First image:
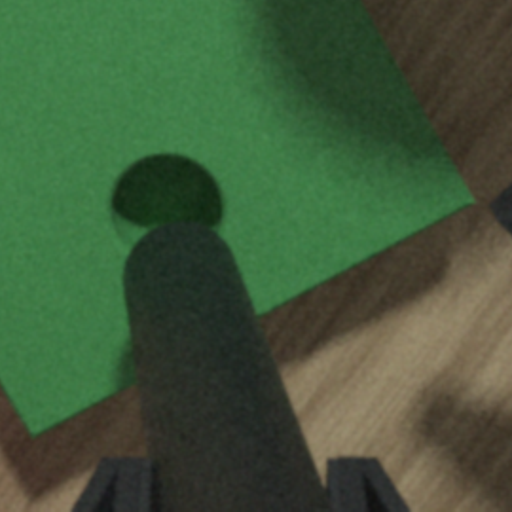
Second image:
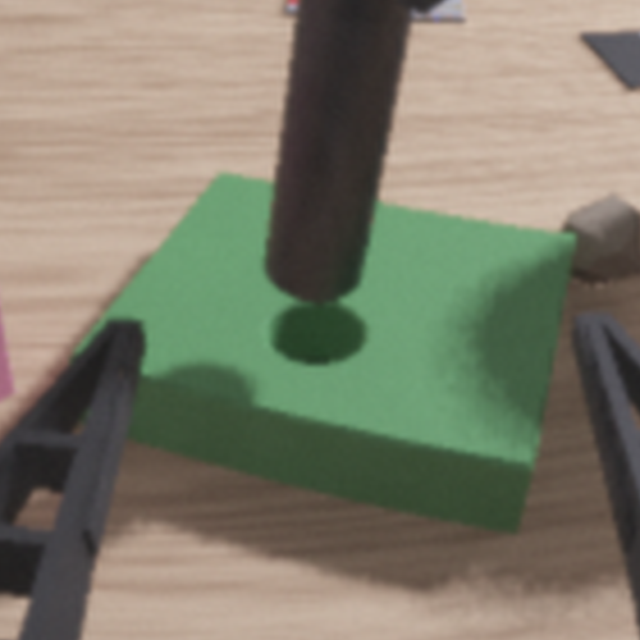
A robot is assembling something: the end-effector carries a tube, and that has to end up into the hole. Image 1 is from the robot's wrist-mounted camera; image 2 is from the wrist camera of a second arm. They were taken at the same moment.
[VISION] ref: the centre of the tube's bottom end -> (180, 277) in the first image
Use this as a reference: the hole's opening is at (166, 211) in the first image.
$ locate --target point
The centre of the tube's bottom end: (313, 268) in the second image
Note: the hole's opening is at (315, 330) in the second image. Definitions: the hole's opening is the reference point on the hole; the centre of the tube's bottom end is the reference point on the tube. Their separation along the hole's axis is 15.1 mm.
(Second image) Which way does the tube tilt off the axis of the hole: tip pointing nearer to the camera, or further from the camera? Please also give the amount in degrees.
5° further

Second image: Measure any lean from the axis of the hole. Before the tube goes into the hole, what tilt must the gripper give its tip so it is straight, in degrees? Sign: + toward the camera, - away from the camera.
+5°

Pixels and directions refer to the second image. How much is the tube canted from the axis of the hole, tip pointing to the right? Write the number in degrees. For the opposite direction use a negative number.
-5

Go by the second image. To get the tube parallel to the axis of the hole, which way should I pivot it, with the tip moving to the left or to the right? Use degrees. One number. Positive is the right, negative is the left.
+5

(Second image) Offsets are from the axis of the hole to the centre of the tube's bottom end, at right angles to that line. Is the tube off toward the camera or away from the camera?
toward the camera

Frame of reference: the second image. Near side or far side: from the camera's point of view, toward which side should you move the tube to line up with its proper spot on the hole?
Far side
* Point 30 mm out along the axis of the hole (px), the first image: (154, 298)
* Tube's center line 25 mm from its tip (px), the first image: (203, 363)
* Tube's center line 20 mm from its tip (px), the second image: (331, 156)
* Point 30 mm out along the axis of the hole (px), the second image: (322, 165)
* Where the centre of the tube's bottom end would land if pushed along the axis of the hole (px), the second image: (310, 347)
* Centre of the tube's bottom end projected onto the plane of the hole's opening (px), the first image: (184, 235)
